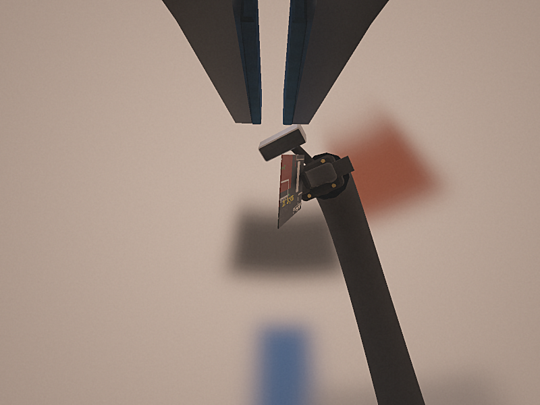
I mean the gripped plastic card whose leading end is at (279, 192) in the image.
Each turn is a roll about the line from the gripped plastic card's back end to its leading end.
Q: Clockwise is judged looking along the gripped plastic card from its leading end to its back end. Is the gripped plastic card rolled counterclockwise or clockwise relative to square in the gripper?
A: clockwise
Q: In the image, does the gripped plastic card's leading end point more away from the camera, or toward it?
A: toward
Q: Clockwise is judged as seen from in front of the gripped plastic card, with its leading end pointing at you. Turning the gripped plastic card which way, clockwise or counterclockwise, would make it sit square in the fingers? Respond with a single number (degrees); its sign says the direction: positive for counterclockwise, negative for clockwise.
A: 28
